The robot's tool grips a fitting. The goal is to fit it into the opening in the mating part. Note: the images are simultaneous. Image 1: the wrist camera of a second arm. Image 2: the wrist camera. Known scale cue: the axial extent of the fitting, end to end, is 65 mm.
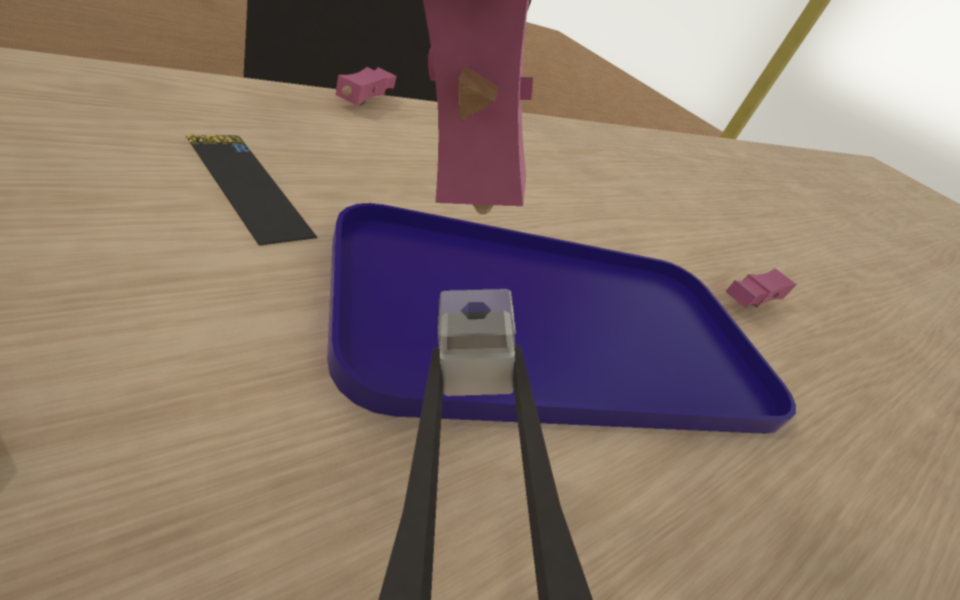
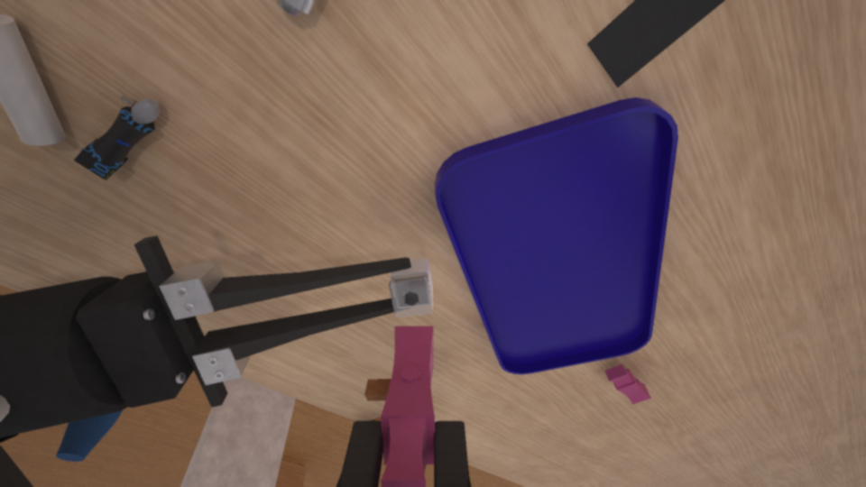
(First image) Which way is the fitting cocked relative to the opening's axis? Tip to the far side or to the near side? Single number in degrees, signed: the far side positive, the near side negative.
-0.5
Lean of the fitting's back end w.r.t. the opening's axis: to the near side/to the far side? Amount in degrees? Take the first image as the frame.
far side, 0.5°
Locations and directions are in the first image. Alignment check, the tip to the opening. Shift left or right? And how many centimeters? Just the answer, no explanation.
left, 0.2 cm
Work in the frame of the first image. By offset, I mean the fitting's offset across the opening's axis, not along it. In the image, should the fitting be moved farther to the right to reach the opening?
No
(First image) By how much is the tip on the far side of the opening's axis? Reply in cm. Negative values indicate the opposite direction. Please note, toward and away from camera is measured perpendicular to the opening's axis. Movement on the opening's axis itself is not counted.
0.3
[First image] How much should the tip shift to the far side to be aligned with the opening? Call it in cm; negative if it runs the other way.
-0.3
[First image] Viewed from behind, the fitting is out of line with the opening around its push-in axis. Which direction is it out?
Clockwise
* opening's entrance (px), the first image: [475, 310]
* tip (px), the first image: [483, 211]
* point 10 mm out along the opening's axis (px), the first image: [474, 278]
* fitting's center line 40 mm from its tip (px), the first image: [479, 9]
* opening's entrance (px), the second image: [411, 298]
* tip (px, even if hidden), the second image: [415, 337]
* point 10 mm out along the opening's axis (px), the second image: [409, 310]
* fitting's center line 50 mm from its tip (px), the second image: [407, 449]
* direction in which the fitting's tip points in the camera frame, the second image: [-0.01, -0.37, 0.93]
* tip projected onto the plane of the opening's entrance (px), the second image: [417, 302]
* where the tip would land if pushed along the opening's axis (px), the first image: [484, 303]
